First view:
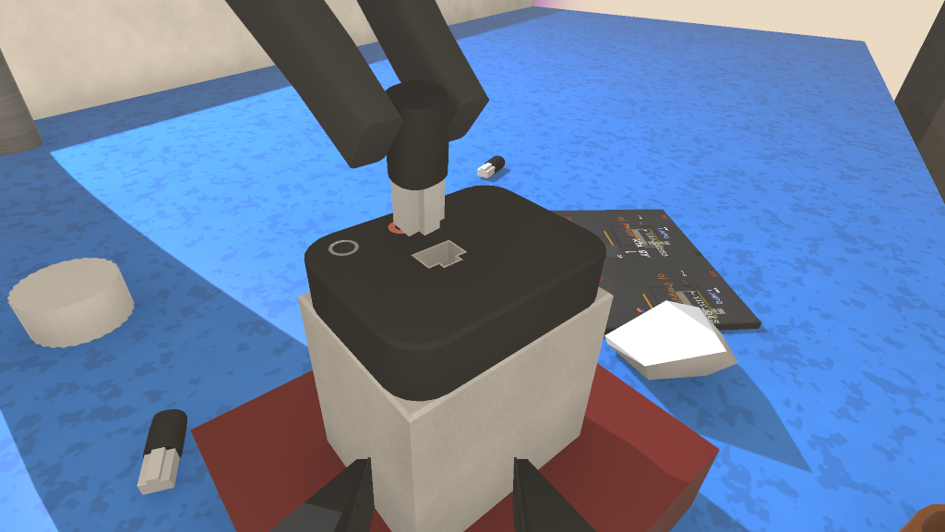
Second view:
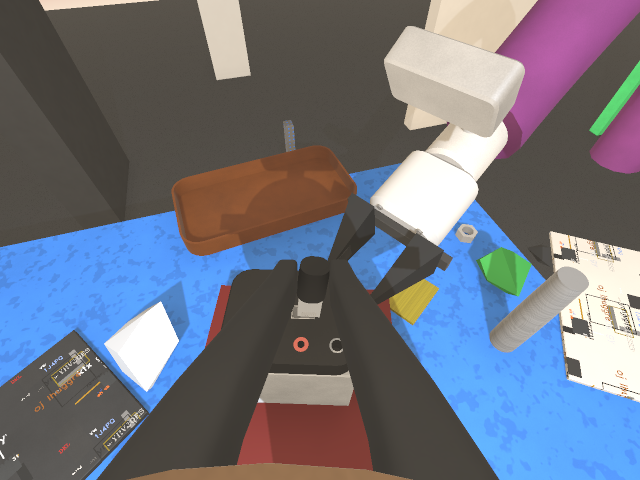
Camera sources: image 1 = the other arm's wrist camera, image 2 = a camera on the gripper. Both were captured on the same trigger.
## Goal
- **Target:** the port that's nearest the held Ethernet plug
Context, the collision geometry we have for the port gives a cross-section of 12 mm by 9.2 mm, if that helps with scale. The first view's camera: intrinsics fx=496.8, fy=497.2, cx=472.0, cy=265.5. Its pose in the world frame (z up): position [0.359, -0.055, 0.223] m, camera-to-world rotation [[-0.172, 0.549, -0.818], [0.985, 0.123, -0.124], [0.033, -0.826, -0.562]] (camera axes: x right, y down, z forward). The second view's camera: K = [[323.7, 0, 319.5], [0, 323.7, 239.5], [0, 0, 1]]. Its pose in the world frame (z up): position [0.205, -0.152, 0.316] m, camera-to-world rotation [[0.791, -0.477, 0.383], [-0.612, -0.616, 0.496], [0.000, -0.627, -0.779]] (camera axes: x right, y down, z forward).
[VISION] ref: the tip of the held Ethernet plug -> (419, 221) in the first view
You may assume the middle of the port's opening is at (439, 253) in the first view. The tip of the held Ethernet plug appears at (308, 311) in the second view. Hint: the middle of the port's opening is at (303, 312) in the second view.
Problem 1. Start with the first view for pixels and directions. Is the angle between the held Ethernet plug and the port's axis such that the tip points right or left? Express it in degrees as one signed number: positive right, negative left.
-1
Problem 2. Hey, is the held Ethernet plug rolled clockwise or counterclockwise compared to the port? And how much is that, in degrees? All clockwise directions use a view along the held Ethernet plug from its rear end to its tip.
Counterclockwise, 2°
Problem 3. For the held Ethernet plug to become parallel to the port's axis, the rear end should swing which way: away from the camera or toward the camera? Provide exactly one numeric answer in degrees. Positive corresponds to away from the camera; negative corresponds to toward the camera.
11
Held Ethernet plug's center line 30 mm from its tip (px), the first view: (417, 117)
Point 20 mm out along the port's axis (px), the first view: (438, 186)
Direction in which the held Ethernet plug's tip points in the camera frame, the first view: [-0.06, 0.70, 0.71]
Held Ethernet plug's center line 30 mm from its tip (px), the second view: (314, 273)
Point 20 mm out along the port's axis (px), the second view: (301, 294)
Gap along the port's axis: 9 mm
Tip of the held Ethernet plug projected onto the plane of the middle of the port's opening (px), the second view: (309, 319)
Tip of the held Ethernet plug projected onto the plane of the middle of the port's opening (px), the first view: (420, 251)
